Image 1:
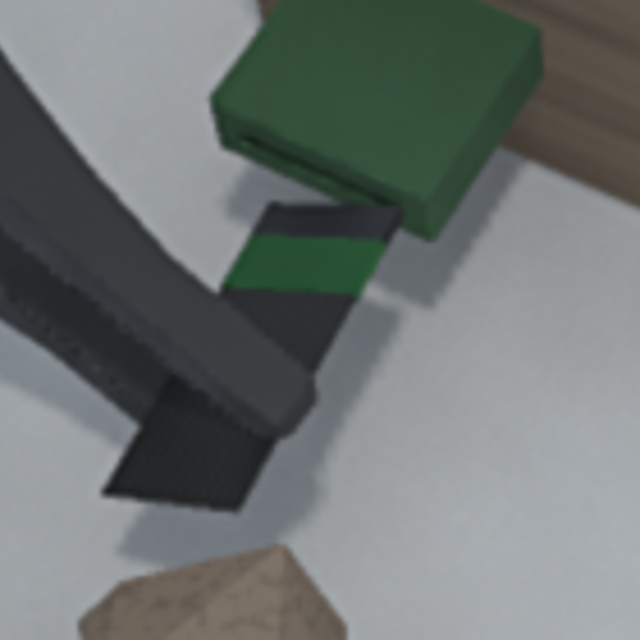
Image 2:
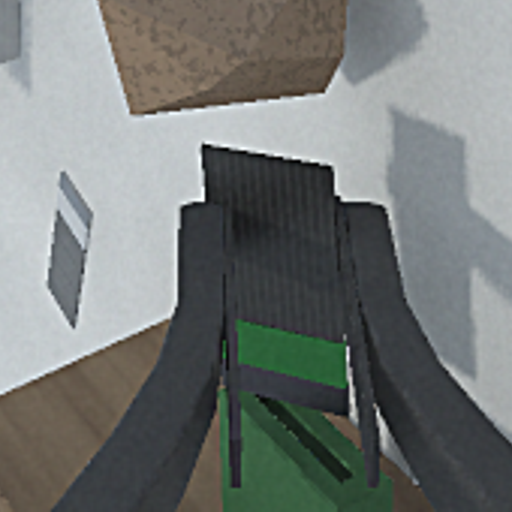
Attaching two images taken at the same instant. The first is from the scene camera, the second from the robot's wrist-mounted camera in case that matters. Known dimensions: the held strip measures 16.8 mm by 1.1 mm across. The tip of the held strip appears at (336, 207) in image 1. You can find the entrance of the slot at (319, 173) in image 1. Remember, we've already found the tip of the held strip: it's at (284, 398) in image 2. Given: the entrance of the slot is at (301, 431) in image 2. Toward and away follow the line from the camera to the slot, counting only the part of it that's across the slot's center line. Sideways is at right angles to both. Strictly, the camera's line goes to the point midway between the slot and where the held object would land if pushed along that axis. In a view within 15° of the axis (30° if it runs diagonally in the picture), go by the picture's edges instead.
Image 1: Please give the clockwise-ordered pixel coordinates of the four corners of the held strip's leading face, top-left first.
(268, 201), (400, 205), (407, 213), (274, 209)

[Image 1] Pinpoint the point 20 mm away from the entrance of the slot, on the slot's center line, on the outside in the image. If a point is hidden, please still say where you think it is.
(203, 340)

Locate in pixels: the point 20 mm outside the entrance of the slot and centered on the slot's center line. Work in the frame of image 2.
(299, 291)

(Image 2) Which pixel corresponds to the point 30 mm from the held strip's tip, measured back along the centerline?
(267, 177)

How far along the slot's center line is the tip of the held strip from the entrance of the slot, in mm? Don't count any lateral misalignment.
2.4 mm

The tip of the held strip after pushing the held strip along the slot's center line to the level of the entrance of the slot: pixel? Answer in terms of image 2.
(285, 414)

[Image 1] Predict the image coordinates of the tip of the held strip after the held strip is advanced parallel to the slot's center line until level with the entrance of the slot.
(349, 187)

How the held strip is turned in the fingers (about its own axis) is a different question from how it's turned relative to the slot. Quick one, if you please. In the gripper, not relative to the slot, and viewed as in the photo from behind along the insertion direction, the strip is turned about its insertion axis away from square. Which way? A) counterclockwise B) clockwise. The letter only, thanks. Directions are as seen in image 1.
B

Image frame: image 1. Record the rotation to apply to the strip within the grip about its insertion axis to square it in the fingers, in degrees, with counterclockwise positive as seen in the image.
+27°

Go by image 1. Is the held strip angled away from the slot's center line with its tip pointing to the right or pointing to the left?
Left

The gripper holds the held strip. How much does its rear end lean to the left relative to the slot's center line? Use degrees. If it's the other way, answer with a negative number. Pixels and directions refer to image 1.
-4

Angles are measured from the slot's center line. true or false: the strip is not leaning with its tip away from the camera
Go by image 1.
false

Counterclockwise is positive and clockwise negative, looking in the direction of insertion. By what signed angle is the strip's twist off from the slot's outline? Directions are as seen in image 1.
+30°
